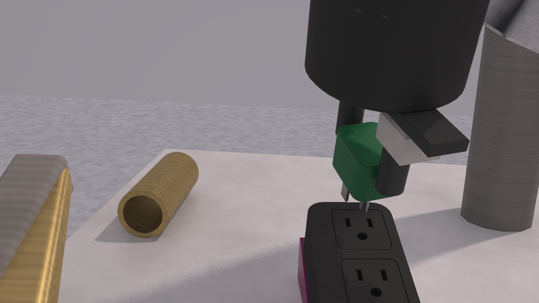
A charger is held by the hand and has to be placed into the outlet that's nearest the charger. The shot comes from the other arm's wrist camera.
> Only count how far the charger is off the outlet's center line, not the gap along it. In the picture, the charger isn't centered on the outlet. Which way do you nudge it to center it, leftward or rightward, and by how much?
Rightward, 3.6 mm
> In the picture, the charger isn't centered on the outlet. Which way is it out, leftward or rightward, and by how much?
Leftward, 3.6 mm
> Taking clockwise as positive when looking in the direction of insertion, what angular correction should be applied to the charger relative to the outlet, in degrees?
15°
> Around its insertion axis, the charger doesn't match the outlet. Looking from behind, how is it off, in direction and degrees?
Counter-clockwise by 15°
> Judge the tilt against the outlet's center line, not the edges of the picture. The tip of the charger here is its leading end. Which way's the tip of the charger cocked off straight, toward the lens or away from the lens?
Away
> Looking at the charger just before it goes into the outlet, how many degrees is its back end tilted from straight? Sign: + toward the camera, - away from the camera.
+2°
